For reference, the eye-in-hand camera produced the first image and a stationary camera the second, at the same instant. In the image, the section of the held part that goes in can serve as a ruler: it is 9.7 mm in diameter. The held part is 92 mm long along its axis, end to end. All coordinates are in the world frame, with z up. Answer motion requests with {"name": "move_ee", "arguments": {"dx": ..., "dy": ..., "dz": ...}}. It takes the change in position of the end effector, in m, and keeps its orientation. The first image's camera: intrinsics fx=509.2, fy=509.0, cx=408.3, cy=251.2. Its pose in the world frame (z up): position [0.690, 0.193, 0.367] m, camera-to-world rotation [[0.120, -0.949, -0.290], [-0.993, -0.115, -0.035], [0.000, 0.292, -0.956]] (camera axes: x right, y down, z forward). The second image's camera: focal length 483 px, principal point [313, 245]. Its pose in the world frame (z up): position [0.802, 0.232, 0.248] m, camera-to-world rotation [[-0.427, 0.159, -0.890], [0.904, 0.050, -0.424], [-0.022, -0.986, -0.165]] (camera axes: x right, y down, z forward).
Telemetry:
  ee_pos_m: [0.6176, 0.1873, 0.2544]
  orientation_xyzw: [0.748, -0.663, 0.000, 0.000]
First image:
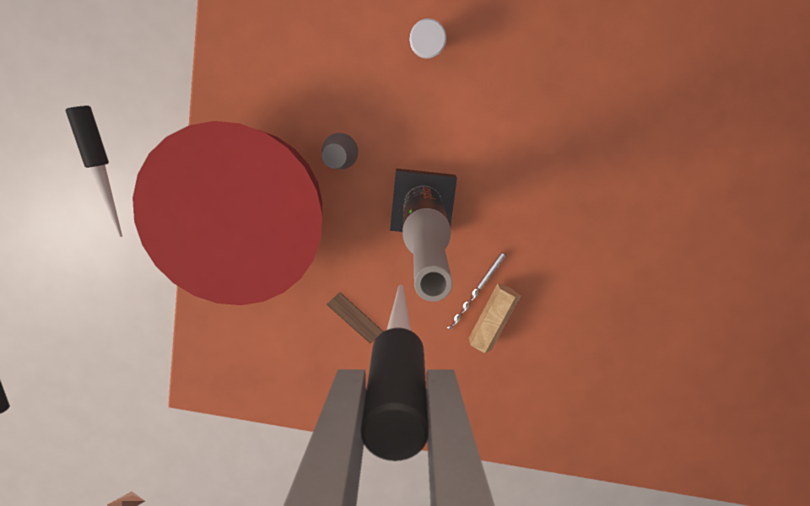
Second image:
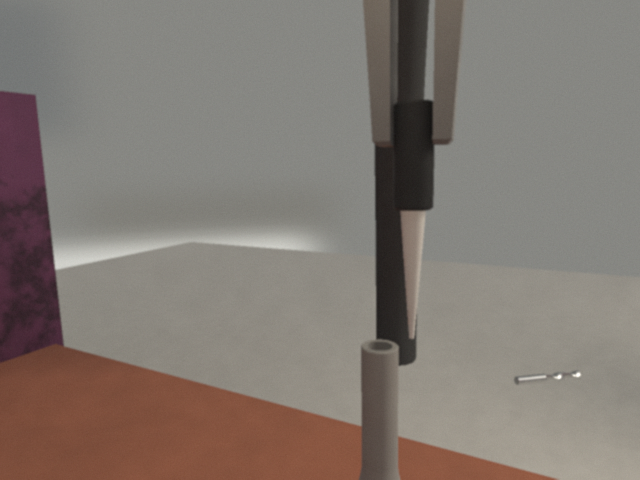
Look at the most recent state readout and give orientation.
[0.748, -0.663, 0.000, 0.000]
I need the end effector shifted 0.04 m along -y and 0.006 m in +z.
{"name": "move_ee", "arguments": {"dx": 0.0000, "dy": -0.0400, "dz": 0.0060}}
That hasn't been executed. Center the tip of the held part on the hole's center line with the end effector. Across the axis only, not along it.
{"name": "move_ee", "arguments": {"dx": 0.0009, "dy": -0.0131, "dz": 0.0000}}
